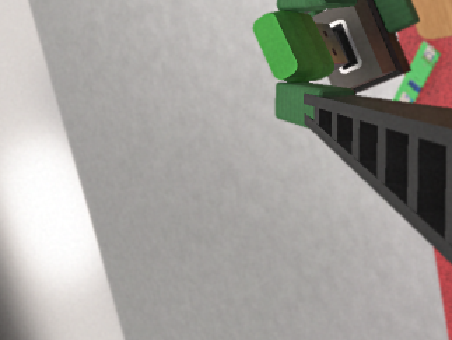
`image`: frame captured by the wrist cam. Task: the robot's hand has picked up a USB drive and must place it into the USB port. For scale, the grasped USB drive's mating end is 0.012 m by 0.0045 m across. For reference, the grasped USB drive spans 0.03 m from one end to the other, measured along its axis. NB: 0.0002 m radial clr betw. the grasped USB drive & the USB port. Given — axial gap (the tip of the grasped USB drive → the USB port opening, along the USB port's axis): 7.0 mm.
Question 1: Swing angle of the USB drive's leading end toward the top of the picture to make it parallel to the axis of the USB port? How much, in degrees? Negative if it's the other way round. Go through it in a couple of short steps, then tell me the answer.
Leading end at [332, 47]
30 mm back along its center line: [275, 46]
If it were straight, that would be at [280, 51]
The difference has a component of 5.9 px toward the top of the picture
At about 4.48 px/mm, that's 5.9 / 4.48 = 1.3 mm
Its back end leans asin(1.3 / 30) = 2° that way, so its leading end points toward the bottom of the picture
So: 2
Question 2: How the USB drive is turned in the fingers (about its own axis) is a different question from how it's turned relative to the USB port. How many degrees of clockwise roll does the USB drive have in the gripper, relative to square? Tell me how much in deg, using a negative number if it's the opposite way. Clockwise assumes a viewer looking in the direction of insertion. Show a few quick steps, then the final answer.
Across its leading end, its midline runs from [322, 27] to [342, 66]
Square in the fingers, that would run from [332, 24] to [331, 69]
So it's rolled about 29° counterclockwise
So: -29
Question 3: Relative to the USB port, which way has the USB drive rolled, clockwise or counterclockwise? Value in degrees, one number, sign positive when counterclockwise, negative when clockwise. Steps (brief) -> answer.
Across its leading end, its midline runs from [322, 27] to [342, 66]
Matched to the USB port, that would run from [324, 26] to [340, 67]
So it's rolled about 5° counterclockwise
So: 5
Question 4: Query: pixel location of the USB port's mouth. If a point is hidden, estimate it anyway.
[342, 46]
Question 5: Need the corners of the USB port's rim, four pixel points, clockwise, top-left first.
[326, 29], [341, 22], [358, 63], [343, 70]
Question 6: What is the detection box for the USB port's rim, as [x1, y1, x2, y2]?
[326, 22, 358, 70]
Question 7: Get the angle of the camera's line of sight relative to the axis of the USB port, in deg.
21°
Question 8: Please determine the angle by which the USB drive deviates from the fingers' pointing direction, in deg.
53°
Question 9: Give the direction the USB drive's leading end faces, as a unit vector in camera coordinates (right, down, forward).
[0.52, 0.00, 0.86]
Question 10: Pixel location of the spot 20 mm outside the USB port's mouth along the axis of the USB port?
[312, 49]
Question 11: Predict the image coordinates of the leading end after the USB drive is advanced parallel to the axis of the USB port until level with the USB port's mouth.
[341, 46]
